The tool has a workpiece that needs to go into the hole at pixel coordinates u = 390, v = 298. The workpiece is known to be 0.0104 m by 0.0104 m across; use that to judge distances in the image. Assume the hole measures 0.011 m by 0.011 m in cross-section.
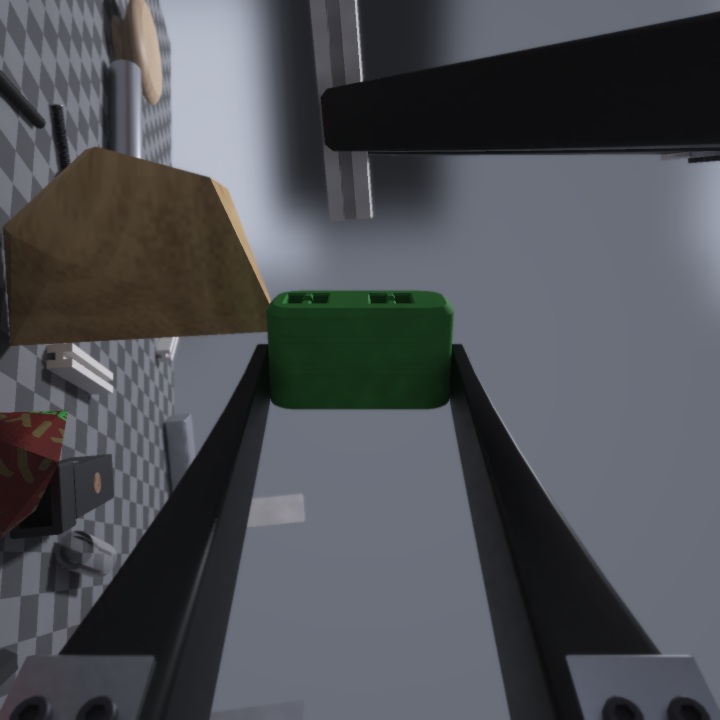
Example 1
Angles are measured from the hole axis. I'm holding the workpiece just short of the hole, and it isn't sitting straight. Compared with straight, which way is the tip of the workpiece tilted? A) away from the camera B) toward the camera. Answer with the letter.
B
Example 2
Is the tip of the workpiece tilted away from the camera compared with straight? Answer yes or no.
no
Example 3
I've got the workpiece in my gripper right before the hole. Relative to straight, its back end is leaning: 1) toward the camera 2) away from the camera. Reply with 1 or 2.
2
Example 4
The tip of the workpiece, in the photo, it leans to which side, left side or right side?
right
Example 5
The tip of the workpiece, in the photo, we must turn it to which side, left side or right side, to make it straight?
left
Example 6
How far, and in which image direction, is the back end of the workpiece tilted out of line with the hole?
5° to the left
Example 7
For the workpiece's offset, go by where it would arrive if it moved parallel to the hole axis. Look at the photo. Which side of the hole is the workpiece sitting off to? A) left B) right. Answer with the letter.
A
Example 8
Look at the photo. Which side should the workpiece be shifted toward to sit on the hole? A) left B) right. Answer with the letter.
B
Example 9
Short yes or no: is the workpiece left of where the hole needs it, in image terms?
Yes
